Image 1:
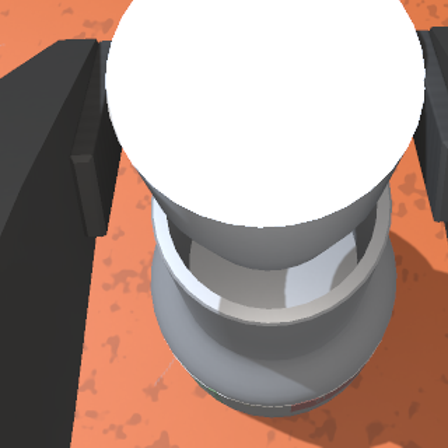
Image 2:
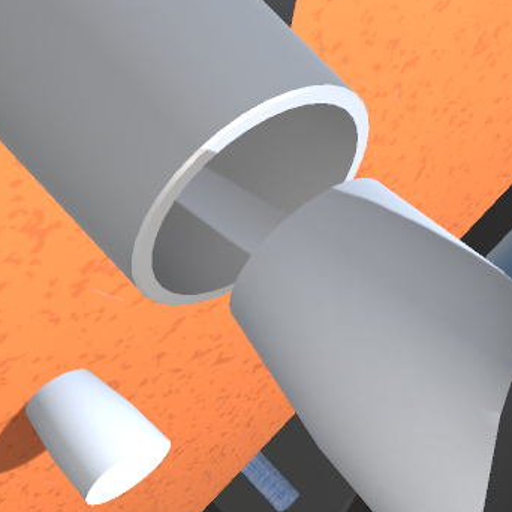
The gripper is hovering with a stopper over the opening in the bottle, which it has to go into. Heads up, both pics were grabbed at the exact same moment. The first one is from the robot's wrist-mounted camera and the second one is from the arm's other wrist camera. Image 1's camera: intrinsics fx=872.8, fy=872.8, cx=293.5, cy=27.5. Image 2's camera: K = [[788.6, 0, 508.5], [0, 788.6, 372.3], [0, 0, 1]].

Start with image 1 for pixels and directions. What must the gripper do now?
It's lined up and straight, so guide it straight in.

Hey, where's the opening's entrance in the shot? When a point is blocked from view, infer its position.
(271, 199)

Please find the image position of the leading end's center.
(269, 182)

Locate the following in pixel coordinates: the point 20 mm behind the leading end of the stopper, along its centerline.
(268, 134)

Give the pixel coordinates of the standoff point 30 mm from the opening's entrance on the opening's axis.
(269, 130)

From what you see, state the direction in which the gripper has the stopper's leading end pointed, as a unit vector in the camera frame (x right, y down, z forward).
[-0.01, 0.46, 0.89]

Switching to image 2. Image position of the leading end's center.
(310, 252)

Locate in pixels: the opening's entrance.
(262, 204)

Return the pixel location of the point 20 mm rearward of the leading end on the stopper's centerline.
(416, 363)

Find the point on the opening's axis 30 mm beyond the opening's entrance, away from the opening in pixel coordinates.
(420, 368)

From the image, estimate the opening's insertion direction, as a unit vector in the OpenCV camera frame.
[-0.70, -0.71, 0.09]

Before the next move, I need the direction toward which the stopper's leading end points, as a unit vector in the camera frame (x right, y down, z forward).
[-0.70, -0.71, 0.09]

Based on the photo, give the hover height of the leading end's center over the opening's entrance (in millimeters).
9.3

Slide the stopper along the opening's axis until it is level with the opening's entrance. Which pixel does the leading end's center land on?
(262, 203)

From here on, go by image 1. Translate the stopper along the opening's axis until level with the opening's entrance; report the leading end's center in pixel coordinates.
(270, 200)
